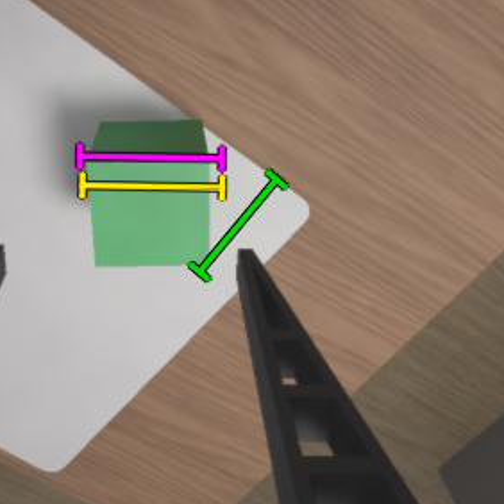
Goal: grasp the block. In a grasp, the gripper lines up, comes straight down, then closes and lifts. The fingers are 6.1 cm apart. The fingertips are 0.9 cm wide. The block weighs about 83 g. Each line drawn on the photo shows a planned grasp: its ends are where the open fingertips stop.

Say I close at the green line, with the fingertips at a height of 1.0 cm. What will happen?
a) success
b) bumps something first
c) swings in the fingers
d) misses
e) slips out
d
